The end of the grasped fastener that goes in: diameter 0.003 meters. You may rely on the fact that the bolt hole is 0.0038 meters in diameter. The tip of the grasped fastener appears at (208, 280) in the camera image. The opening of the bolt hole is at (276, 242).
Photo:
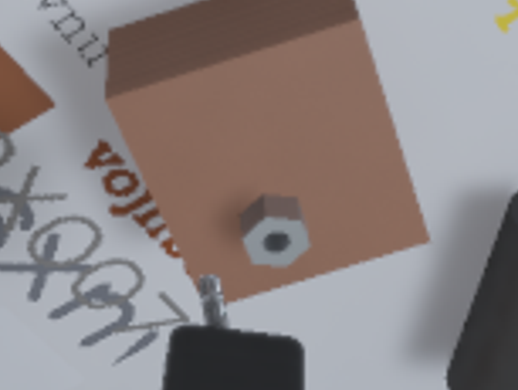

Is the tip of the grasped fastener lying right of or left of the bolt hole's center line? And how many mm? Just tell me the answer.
9.6 mm left
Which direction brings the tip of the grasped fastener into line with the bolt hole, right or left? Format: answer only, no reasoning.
right
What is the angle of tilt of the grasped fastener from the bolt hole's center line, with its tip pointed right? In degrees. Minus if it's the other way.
-5
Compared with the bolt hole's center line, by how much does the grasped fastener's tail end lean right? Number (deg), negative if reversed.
5
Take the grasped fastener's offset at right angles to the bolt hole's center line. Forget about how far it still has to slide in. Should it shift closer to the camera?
No
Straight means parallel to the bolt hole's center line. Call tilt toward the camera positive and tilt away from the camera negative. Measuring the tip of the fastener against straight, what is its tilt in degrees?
+10°
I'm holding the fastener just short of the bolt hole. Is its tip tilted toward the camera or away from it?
Toward the camera.
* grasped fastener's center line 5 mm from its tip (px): (214, 313)
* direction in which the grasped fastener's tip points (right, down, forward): [-0.21, -0.63, 0.74]
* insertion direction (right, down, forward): [-0.11, -0.50, 0.86]
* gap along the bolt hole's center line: 7.4 mm
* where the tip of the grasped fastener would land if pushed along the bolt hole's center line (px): (205, 241)
